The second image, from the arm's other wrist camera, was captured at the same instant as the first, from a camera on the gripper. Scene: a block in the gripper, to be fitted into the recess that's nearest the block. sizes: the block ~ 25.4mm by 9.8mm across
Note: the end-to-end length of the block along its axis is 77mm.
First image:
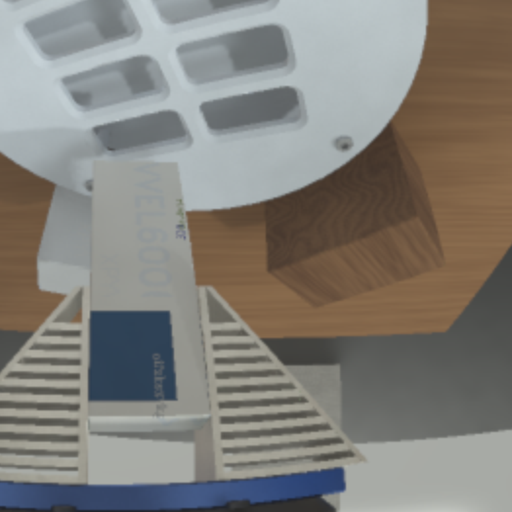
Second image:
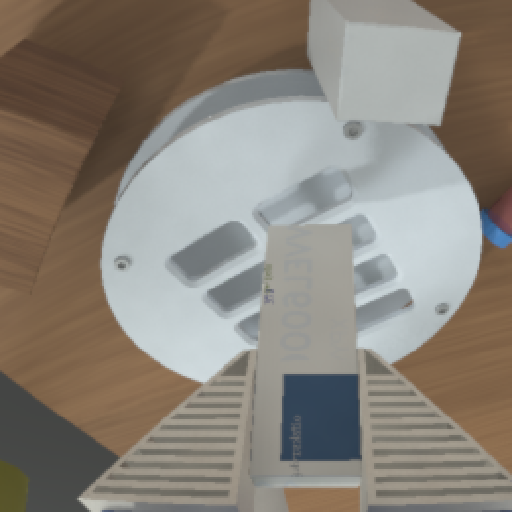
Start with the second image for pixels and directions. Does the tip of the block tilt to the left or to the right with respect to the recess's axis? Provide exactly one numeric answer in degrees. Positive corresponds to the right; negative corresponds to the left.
9
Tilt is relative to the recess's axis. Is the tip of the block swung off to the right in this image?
Yes.
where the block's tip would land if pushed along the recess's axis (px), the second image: [304, 207]
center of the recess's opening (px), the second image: [305, 204]
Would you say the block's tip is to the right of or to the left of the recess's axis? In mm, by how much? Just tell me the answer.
1 mm left
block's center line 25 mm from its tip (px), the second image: [308, 298]
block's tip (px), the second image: [310, 235]
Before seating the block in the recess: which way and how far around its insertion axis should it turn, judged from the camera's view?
counterclockwise 26°
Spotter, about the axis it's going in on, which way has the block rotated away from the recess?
Clockwise
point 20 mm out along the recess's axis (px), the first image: [131, 185]
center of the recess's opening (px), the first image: [138, 138]
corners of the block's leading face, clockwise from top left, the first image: [93, 159], [178, 161], [174, 185], [93, 183]
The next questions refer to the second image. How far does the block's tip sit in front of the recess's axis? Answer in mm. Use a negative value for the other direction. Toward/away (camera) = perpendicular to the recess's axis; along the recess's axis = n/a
-1
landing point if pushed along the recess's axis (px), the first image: [140, 136]
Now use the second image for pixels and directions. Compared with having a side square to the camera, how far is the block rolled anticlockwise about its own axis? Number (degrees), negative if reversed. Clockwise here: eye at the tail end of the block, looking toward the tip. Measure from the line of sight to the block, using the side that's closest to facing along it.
3
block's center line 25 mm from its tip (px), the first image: [138, 235]
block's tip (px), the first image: [134, 172]
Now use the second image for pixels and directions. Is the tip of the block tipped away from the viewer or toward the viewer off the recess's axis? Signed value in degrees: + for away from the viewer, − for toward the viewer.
-6
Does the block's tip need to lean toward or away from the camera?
It needs to lean away from the camera.
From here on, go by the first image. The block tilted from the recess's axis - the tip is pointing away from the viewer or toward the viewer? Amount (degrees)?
8° away
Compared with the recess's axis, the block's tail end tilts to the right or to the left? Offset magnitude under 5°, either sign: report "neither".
right
